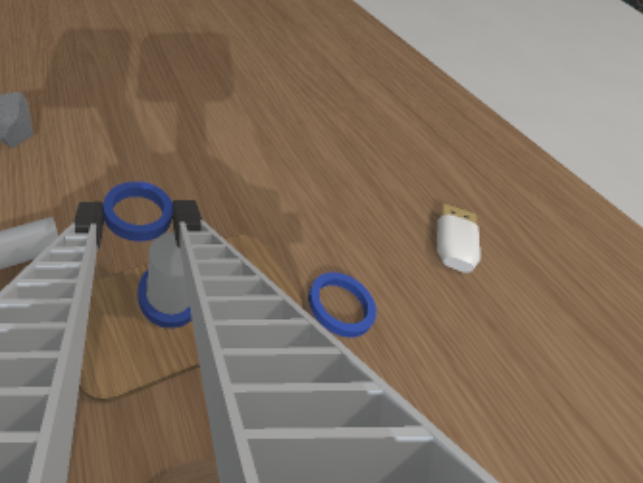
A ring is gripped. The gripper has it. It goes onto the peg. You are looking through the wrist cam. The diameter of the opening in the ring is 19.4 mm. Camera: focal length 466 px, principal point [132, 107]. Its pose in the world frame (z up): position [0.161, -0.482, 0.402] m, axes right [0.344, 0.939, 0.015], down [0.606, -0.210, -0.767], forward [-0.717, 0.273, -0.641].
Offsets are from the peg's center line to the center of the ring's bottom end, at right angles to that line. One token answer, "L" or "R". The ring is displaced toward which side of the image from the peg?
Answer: L

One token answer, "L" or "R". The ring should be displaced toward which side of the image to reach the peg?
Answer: R

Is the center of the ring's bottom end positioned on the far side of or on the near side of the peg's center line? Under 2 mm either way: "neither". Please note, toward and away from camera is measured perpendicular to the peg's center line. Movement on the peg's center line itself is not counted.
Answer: far side

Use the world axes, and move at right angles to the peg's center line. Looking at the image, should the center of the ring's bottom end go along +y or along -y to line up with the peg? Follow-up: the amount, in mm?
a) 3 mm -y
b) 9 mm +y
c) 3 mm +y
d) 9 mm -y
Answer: b

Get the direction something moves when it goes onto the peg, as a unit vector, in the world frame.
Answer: [0.00, 0.00, -1.00]

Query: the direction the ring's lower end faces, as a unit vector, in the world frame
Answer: [0.09, -0.09, -0.99]

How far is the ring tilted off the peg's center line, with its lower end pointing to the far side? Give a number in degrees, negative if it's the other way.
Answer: -7

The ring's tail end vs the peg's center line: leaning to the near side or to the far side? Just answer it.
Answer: far side

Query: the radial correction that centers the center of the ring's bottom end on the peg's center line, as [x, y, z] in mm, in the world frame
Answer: [15.0, 9.3, 0.0]

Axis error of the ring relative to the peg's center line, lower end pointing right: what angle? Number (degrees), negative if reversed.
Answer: -2

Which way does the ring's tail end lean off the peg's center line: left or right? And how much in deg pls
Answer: 2 deg right
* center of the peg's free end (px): [174, 253]
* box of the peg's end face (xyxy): [149, 232, 199, 276]
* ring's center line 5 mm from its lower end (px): [138, 205]
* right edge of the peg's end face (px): [199, 255]
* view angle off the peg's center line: 33 deg
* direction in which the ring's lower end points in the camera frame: [-0.06, 0.84, 0.55]
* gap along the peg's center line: 8 mm
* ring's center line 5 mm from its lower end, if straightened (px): [137, 206]
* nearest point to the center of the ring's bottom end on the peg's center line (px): [176, 240]
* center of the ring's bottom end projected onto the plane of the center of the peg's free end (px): [136, 228]
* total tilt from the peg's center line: 7 deg
